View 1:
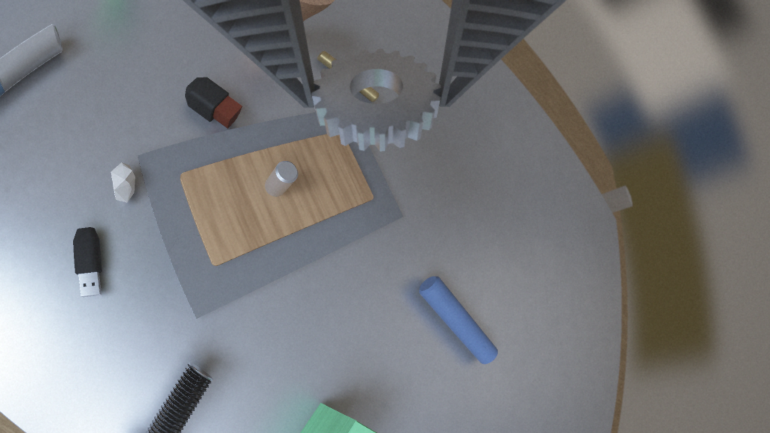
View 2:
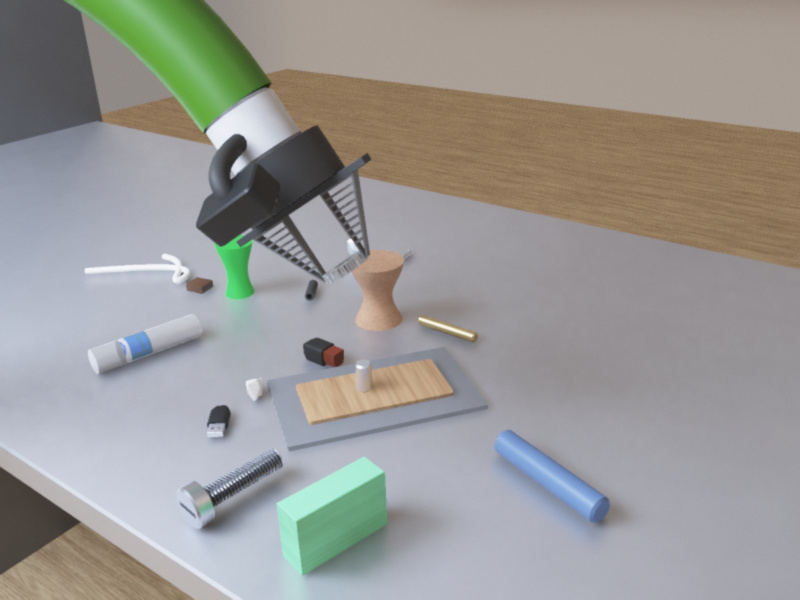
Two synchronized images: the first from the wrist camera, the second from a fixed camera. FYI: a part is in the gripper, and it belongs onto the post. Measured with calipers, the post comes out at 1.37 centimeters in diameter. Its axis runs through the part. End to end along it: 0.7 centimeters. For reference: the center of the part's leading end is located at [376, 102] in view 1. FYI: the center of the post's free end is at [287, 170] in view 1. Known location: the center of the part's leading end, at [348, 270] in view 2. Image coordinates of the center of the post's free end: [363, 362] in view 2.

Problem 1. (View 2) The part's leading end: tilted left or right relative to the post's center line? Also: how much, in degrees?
Right, 30.7 deg
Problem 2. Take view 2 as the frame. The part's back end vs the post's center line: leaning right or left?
Left
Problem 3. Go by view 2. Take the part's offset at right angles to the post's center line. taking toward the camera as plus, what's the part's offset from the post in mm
+16.8 mm
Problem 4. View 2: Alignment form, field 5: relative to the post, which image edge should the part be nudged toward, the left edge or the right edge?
Right edge
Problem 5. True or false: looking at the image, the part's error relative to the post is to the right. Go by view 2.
False
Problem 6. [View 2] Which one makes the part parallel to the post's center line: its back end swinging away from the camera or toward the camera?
Toward
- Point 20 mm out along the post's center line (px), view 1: [300, 155]
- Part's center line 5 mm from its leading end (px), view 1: [376, 91]
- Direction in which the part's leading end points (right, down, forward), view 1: [-0.01, 0.42, 0.91]
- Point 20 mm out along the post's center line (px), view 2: [362, 342]
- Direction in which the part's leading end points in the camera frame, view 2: [0.55, 0.82, 0.17]
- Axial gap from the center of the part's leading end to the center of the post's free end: 92.6 mm
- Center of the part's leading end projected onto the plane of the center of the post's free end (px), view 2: [354, 374]
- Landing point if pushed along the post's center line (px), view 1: [280, 200]
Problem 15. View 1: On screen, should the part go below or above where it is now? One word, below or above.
above
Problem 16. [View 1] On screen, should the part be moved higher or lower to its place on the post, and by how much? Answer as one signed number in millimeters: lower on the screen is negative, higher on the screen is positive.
+18.3 mm
